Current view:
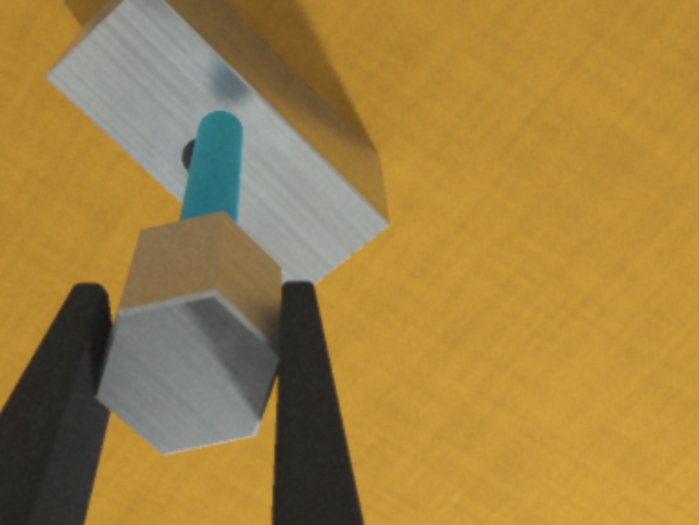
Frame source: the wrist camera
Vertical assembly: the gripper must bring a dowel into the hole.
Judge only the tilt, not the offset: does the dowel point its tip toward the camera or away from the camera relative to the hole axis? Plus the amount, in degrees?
Away, 5 degrees
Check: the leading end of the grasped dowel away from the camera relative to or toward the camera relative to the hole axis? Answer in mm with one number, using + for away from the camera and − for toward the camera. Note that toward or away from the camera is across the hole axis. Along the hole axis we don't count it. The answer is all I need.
-11.4
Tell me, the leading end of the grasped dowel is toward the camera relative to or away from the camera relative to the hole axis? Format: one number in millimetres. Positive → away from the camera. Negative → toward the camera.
-11.4
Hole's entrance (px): [204, 158]
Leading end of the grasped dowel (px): [220, 132]
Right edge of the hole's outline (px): [226, 163]
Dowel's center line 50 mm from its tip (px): [204, 249]
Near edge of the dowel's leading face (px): [225, 111]
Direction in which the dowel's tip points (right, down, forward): [-0.04, -0.31, 0.95]
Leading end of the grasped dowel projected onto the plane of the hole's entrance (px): [225, 108]
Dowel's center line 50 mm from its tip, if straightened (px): [189, 275]
